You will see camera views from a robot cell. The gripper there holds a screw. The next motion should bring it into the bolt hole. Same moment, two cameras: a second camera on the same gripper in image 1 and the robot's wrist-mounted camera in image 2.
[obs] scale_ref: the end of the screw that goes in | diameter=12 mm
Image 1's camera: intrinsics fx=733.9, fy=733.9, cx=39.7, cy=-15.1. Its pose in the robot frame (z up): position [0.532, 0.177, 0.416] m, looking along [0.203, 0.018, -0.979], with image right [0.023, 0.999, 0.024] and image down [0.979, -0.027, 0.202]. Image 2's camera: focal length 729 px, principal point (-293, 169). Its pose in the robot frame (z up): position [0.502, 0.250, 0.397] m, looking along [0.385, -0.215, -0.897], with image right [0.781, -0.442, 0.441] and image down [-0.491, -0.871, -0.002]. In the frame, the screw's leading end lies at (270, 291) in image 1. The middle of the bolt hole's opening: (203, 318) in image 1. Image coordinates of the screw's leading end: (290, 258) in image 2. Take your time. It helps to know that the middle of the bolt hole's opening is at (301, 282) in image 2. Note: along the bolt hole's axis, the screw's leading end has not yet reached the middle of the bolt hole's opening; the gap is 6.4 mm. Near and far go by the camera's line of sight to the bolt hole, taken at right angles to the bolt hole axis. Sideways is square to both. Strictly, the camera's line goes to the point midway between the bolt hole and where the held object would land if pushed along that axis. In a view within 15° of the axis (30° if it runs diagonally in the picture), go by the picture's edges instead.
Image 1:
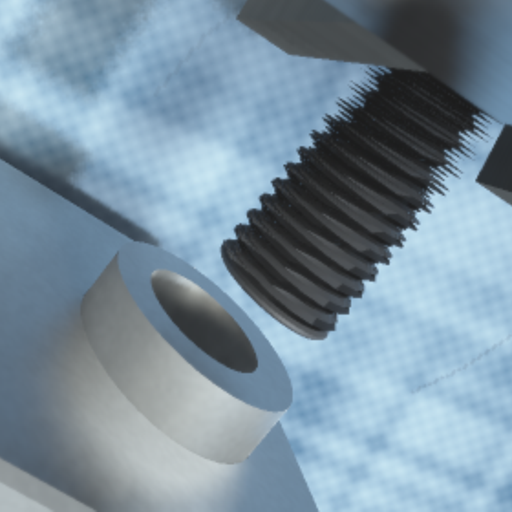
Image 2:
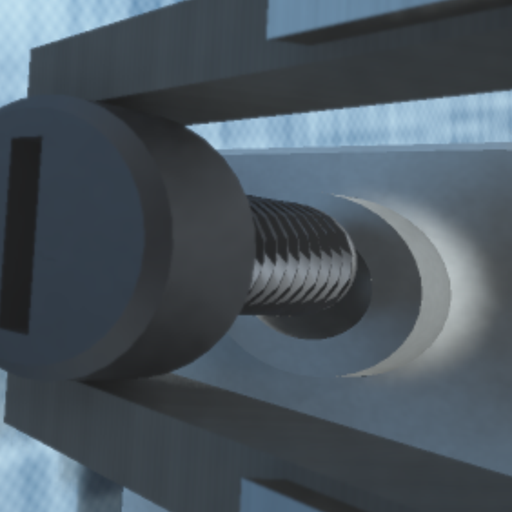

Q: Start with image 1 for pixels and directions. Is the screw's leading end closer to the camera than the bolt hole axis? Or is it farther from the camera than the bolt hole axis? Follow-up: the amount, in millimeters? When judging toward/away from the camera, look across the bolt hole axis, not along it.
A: Closer, 0.1 mm

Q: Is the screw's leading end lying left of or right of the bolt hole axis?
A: Right

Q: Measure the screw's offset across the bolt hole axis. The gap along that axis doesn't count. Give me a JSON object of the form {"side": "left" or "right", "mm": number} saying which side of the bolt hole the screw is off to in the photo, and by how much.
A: {"side": "right", "mm": 3.0}
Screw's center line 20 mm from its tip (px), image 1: (407, 123)
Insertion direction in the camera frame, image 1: [-0.56, 0.81, 0.15]
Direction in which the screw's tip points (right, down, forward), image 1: [-0.56, 0.81, 0.15]
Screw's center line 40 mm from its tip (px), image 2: (19, 233)
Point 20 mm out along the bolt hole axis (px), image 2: (192, 274)
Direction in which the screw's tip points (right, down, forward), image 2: [0.89, 0.10, 0.44]
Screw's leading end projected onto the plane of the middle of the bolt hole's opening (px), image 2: (322, 261)
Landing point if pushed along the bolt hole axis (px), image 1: (228, 342)
